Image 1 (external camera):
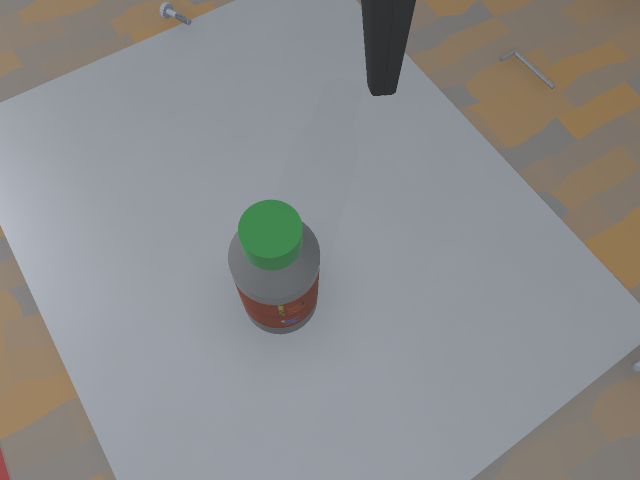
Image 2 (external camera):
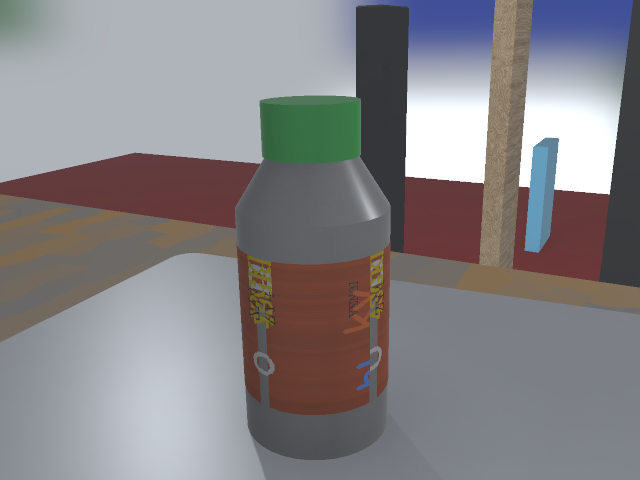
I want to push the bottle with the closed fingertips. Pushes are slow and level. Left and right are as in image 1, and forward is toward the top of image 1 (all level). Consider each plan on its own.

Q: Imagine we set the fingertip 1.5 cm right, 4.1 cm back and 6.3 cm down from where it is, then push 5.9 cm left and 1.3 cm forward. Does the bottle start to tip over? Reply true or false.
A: true

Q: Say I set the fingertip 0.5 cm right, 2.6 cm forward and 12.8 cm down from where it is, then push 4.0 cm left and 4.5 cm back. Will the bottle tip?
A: No.

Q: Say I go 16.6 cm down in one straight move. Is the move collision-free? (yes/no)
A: no

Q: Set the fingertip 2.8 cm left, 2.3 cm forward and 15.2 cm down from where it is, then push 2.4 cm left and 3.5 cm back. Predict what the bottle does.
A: It slides along, and stays upright.

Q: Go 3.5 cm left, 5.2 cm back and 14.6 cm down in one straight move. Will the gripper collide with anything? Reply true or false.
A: true
